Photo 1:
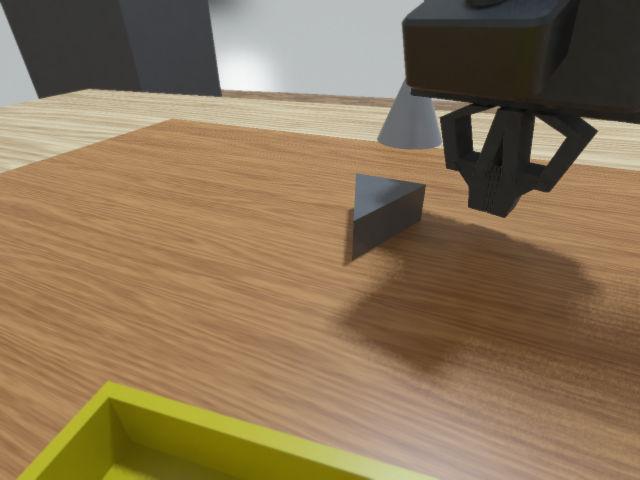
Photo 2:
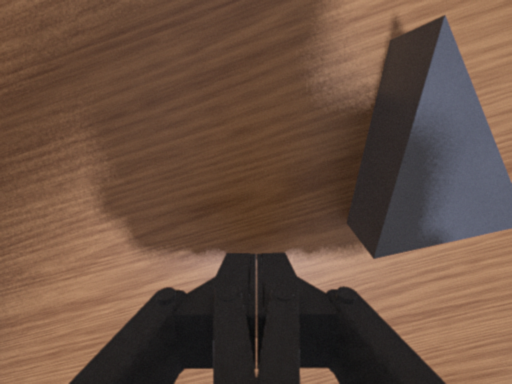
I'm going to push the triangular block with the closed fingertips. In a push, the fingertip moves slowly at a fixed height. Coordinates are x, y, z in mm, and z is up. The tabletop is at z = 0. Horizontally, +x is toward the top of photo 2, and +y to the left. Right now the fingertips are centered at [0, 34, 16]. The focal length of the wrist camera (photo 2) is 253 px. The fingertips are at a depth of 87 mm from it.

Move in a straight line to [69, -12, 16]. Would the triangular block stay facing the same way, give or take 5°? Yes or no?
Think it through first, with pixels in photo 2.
The push goes from [256, 275] to [440, 43].
In photo 2, it goes mostly up.
The center of mass is at [420, 169]. Projected to the push's height, it's at [428, 172].
The push's line passes left of the center of mass.
Pushing up, left of the center of mass, turns it clockwise.
Answer: No
